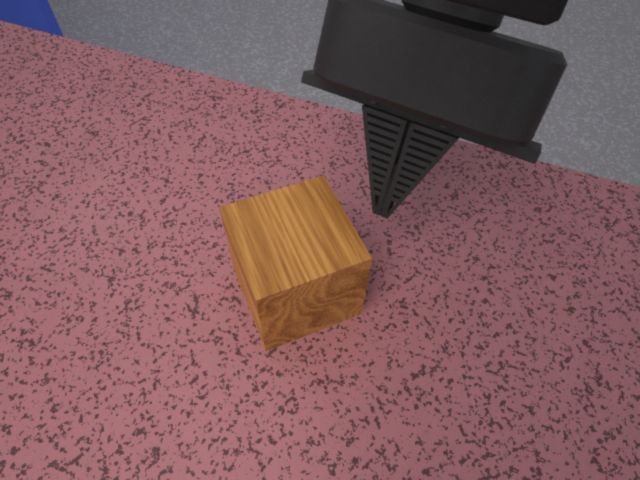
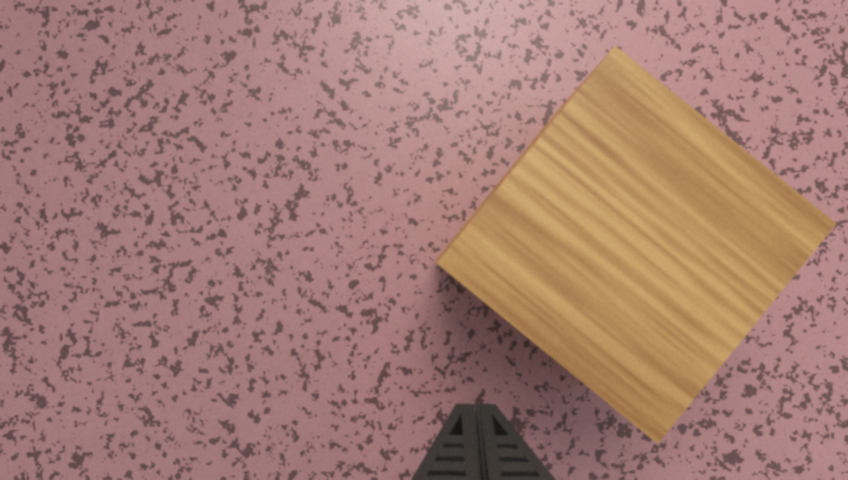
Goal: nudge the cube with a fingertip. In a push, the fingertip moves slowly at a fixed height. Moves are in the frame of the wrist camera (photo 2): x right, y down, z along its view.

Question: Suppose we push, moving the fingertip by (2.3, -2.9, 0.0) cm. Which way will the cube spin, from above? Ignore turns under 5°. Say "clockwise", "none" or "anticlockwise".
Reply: none

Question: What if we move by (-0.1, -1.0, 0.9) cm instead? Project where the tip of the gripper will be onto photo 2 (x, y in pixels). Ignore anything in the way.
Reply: (466, 370)
